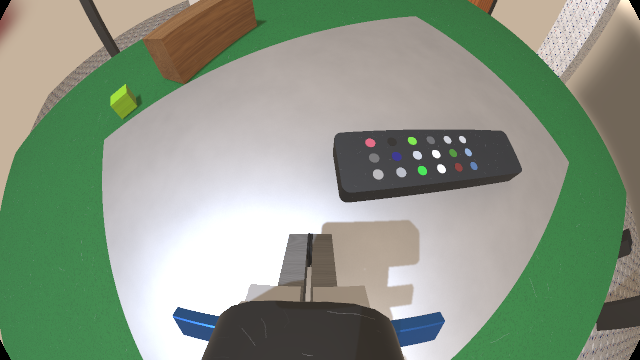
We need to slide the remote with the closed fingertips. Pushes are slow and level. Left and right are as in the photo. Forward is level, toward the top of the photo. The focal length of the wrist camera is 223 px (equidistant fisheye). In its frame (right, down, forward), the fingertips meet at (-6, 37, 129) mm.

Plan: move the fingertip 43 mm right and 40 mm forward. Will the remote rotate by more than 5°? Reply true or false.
true

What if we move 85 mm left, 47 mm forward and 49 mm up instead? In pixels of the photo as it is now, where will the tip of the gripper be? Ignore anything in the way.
(162, 134)
